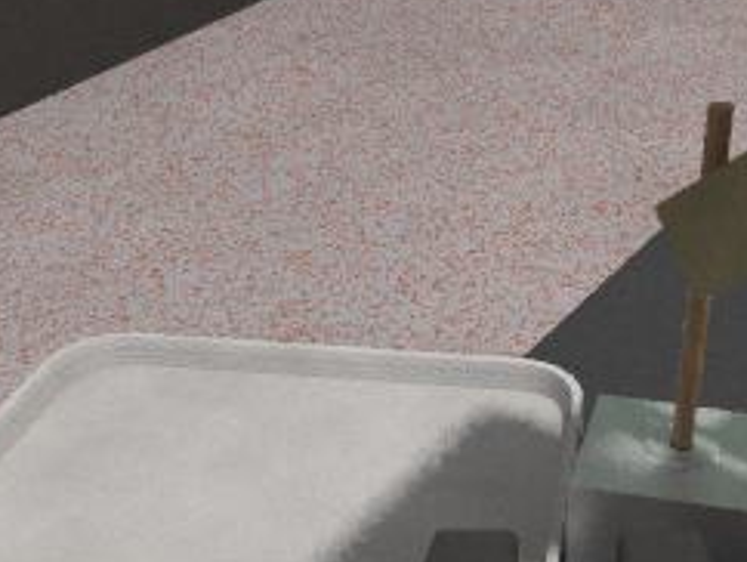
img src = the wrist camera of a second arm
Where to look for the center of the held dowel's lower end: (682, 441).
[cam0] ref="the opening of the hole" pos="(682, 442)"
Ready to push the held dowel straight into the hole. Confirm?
Yes. It's lined up and straight, so push it straight in.

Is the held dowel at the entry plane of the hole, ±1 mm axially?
yes

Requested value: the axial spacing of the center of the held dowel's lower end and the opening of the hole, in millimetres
0.2

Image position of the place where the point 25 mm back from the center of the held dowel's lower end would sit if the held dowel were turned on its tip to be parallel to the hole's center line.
(694, 335)

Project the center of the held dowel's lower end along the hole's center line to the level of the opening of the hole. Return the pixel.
(682, 442)
